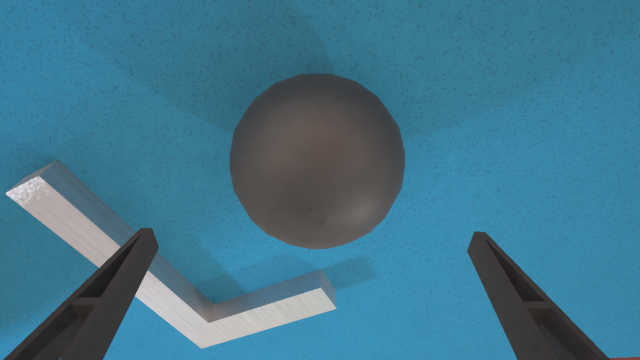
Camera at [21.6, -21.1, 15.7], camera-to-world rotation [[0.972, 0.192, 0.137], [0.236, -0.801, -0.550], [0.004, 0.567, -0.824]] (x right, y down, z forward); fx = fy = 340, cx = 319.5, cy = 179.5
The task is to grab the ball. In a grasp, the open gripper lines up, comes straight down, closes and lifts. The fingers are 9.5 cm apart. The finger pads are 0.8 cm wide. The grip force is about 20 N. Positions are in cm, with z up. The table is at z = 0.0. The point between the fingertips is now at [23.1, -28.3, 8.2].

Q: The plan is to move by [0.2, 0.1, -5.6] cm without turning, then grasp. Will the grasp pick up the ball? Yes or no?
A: Yes
